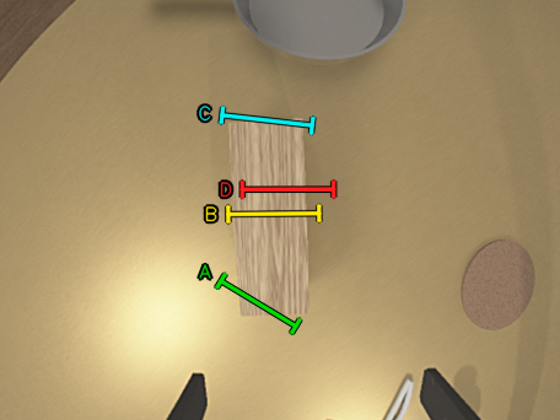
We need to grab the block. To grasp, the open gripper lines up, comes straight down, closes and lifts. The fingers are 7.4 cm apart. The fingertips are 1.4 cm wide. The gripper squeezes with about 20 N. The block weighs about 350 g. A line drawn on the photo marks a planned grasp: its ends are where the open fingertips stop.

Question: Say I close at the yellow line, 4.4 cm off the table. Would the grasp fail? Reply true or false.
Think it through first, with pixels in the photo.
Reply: Open fingertips: (228, 214) and (319, 213)
Way in: clear.
The fingers overlap it by 3.3 cm from their tips.
Width at the pads: 5.2 cm
Once gripped, the pads press on it head-on.
Weight: about 350 g
Center of mass: (271, 216), 0.3 cm horizontally from the middle of where it's gripped
The pads can hold that.
Answer: false
